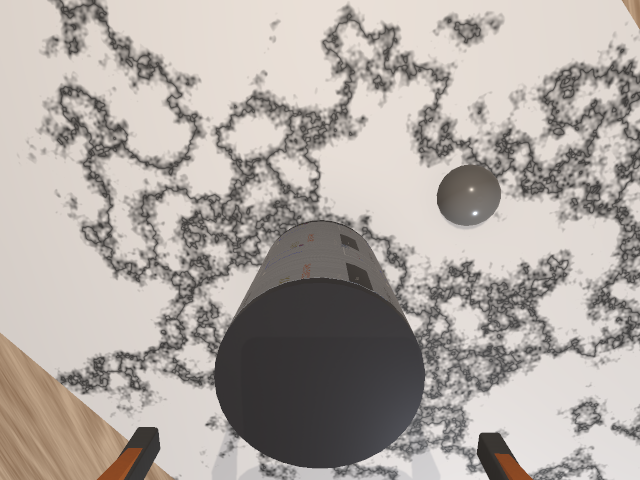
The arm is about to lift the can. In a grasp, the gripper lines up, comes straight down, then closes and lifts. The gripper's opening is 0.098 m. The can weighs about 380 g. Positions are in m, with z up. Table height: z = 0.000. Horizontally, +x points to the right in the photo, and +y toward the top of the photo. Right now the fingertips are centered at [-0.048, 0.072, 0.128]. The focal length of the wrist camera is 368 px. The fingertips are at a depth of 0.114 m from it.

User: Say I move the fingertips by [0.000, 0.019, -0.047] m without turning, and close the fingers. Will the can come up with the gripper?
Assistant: Yes.
